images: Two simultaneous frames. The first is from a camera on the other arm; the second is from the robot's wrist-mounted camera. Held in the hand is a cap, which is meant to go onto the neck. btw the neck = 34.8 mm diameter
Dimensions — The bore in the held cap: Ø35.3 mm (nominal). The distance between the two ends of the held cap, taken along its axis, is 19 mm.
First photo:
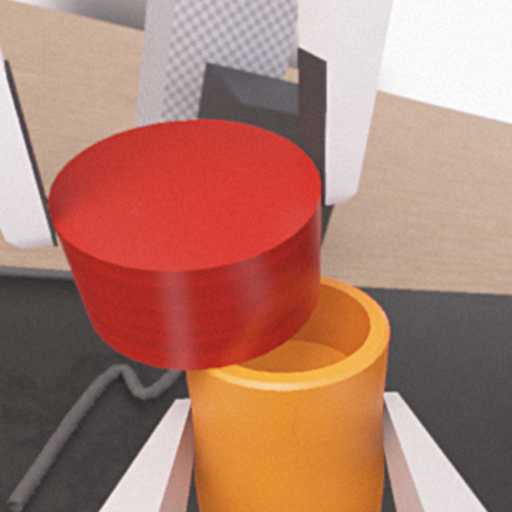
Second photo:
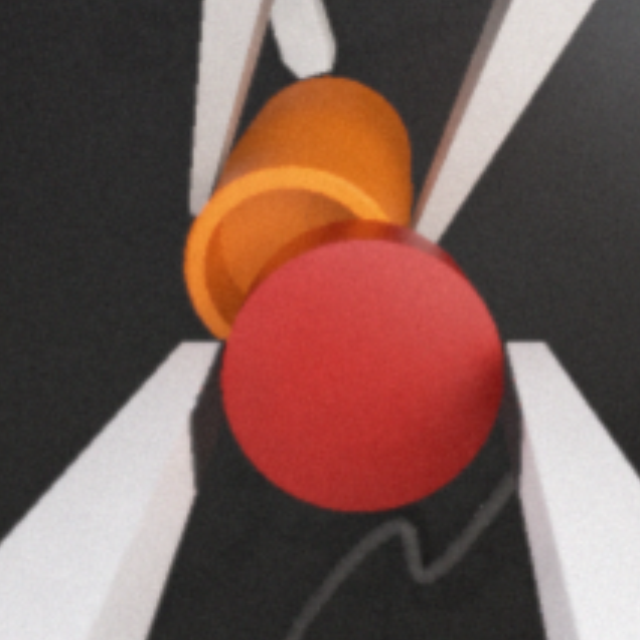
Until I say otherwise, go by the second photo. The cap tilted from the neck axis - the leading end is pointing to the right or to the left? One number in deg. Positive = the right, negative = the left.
-2
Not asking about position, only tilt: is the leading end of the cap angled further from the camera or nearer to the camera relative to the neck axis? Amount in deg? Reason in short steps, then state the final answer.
If it were straight, the cap would be seen about 27° from end-on
It's seen about 16° from end-on
Its back end leans 27 - 16 = 11° nearer to the camera, so its leading end points further from the camera
Answer: 11 degrees further
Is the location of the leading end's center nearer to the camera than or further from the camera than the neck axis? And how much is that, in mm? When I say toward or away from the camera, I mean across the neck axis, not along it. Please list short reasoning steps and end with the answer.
The second photo: leading end at (360, 338), neck at (293, 273)
The first photo: leading end at (206, 285), neck at (286, 321)
Let g be the gap along the axis, d the offset away from the second photo's camera, and s the offset to the right in the second photo
s ≈ 12.4 mm
In the second photo it looks 6.9 mm out along the axis: 0.4 g + 0.91 d - 0.1 s = 6.9
In the first photo it looks 6.2 mm out along the axis: 0.84 g + 0.54 d - 0.07 s = 6.2
Solving: g = 3.7 mm, d = 7.3 mm
Answer: 7.3 mm further
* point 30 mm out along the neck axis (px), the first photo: (280, 139)
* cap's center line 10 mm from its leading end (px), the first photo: (198, 237)
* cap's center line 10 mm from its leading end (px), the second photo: (362, 357)
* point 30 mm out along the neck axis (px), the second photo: (265, 363)
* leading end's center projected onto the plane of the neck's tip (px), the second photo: (361, 327)
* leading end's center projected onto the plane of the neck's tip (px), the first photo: (209, 305)
